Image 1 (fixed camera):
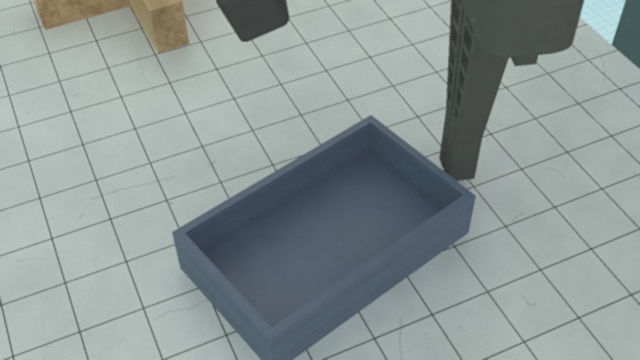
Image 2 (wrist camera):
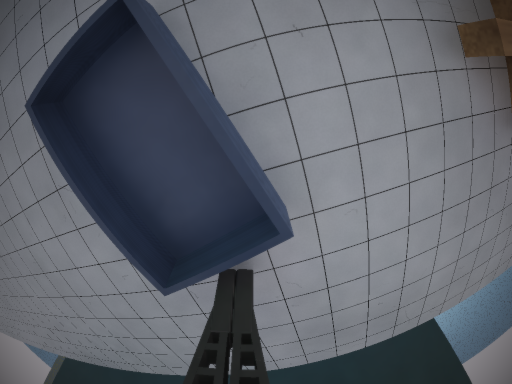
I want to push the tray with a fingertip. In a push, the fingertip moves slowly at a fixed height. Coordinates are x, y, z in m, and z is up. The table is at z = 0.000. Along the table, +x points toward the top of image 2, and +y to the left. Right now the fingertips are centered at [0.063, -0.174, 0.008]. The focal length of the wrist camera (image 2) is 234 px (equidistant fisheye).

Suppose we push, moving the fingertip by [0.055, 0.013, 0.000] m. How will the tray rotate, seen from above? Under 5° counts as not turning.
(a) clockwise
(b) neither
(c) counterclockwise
c

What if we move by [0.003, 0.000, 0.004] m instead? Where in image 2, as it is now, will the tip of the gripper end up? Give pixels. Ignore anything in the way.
[236, 279]

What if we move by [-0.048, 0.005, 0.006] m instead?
[232, 334]

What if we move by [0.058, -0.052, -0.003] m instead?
[345, 173]
